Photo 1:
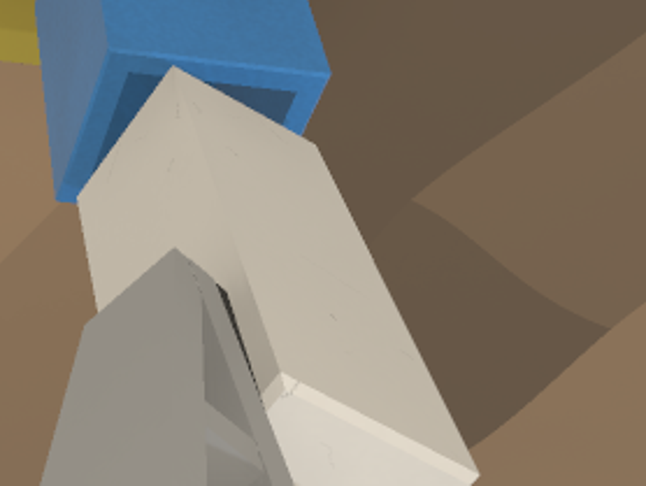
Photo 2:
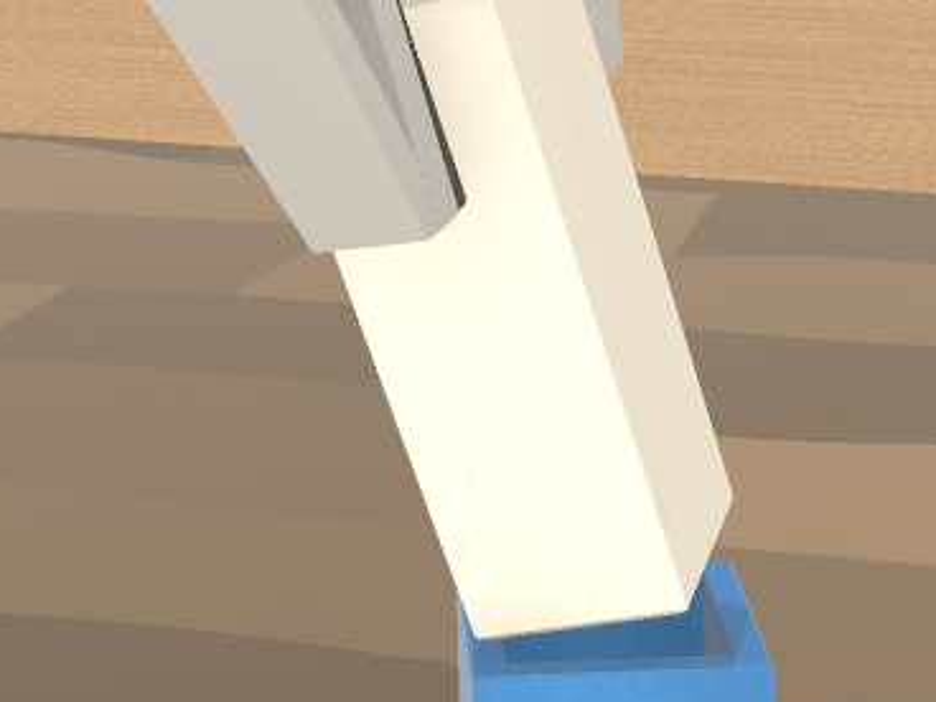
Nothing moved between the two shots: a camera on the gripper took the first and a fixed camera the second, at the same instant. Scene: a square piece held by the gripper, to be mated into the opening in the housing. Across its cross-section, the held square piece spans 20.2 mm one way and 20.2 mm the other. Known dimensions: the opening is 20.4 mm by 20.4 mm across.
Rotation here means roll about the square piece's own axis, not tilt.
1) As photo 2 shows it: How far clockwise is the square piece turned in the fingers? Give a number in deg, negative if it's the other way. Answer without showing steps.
-12
